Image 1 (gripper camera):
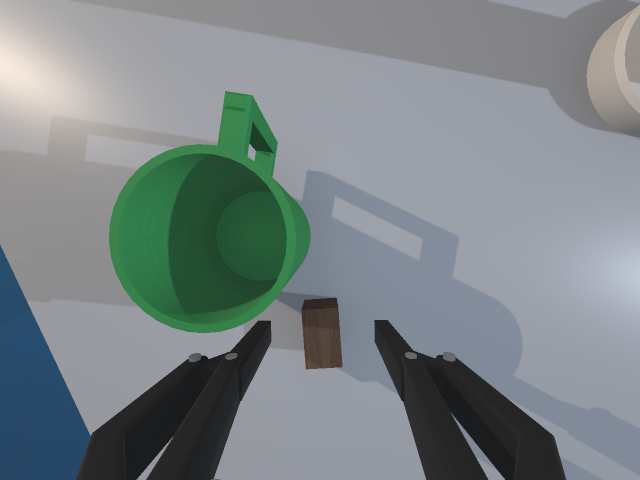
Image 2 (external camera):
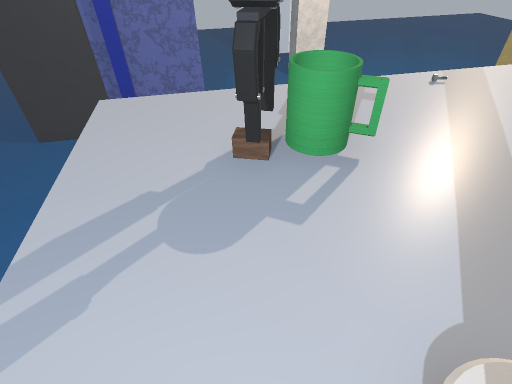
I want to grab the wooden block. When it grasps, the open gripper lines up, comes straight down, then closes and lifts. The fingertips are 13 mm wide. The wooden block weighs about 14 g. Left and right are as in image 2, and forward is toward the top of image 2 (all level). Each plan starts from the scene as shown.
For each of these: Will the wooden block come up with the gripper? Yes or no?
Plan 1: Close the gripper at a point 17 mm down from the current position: Yes
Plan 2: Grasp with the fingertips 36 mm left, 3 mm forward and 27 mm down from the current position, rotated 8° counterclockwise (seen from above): No
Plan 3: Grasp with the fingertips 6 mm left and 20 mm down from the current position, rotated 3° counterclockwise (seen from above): Yes
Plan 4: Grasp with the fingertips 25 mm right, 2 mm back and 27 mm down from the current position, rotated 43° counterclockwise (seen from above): No
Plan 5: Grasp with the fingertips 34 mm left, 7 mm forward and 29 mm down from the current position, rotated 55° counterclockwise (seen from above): No
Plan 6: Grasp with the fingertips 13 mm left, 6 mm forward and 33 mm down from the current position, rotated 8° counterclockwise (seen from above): Yes
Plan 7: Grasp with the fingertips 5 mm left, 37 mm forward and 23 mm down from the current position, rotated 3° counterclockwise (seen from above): No
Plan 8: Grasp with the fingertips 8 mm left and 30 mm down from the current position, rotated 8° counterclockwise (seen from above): Yes
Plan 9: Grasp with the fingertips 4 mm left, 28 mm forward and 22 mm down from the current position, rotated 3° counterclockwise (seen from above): No
